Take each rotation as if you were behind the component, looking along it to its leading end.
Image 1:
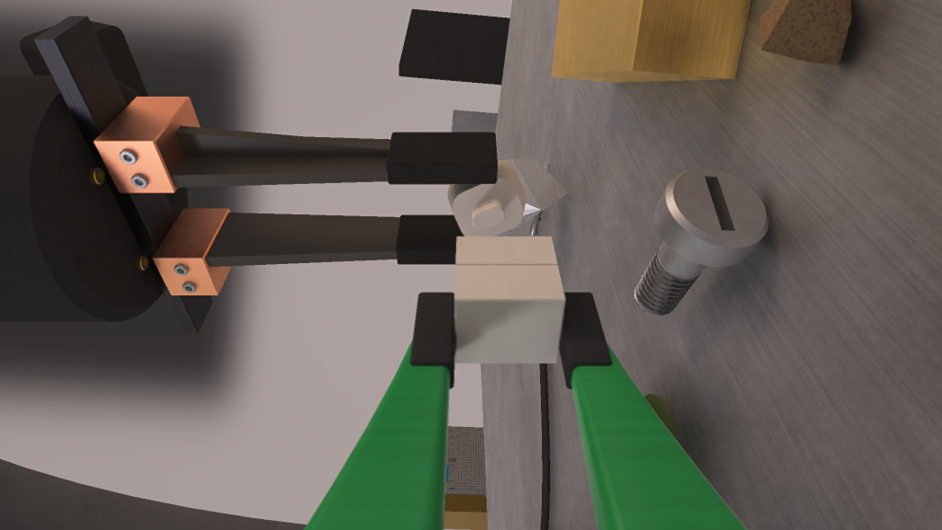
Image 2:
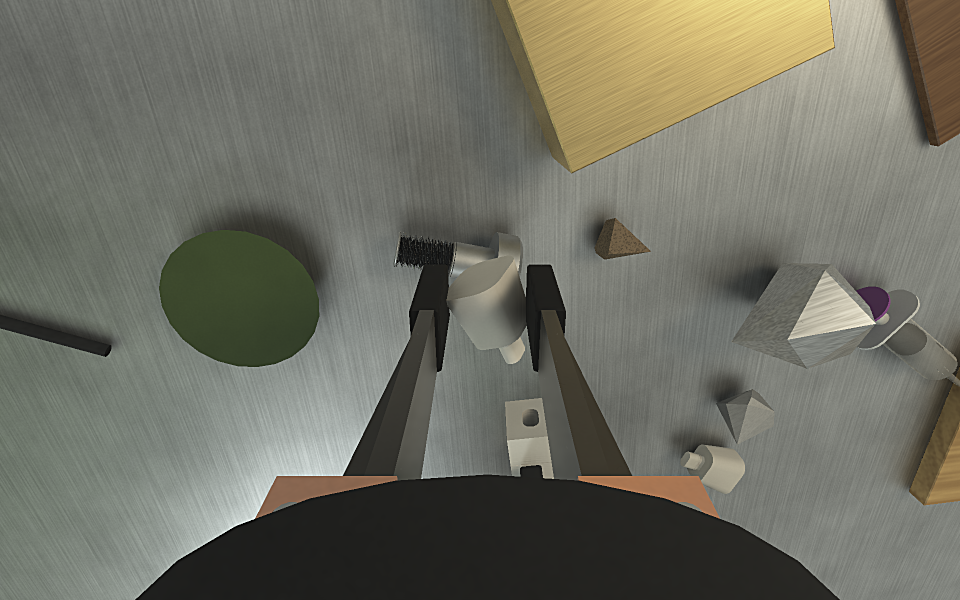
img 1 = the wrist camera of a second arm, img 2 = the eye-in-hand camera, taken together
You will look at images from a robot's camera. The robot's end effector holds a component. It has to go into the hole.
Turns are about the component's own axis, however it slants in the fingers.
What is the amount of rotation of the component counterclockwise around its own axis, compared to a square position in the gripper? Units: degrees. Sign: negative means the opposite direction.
-24

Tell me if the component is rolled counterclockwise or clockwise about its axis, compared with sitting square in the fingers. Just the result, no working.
Clockwise
